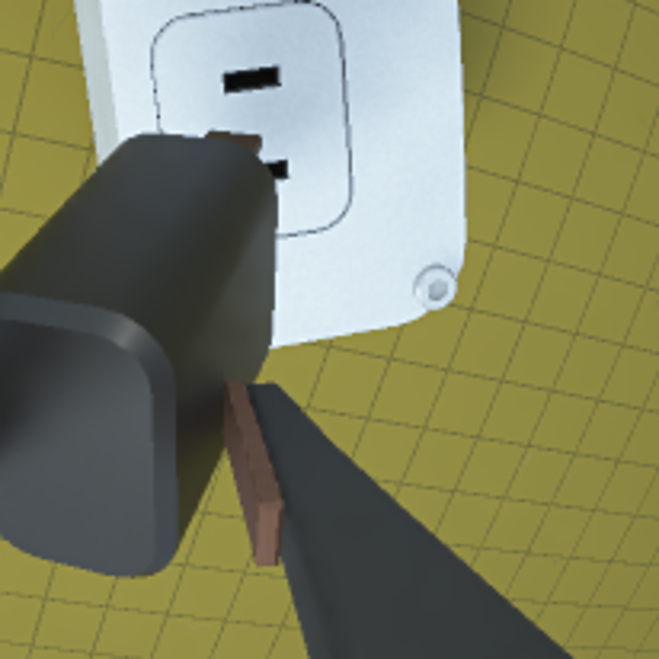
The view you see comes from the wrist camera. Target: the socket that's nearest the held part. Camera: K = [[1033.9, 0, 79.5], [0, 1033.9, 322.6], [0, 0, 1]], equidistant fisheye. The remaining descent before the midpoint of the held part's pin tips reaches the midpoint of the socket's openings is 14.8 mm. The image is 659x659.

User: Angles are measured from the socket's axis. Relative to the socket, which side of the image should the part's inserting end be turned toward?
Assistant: Left

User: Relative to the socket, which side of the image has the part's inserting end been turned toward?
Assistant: Right

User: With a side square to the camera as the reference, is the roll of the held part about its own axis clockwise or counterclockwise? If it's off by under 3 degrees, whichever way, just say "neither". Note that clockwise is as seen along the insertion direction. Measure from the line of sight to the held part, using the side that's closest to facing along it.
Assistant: counterclockwise

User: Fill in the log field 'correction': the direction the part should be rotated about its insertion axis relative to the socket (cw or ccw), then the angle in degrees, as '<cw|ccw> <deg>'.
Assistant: ccw 6

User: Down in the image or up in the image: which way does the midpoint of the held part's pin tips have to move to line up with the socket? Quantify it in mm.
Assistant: up, 4 mm

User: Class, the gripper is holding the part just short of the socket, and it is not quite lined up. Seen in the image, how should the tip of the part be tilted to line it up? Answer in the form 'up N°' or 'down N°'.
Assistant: down 10°

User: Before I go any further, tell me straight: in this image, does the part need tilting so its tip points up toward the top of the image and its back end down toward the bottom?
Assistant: No

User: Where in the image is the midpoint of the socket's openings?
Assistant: (256, 127)

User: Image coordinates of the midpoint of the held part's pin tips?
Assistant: (236, 187)

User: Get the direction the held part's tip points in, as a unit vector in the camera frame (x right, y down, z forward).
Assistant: [0.38, -0.51, 0.77]

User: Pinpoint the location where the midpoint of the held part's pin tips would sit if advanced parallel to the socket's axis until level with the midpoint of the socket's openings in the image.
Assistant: (210, 156)
